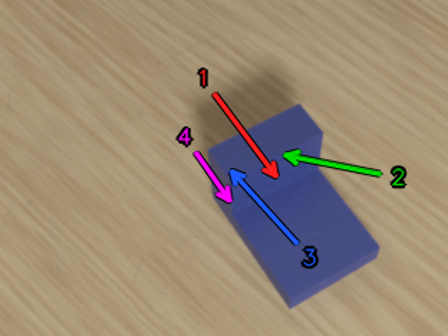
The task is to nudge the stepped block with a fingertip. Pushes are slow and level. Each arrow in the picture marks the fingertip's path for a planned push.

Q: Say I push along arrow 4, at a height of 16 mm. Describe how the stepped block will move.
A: It slides, and turns counterclockwise by about 25° (seen from above).
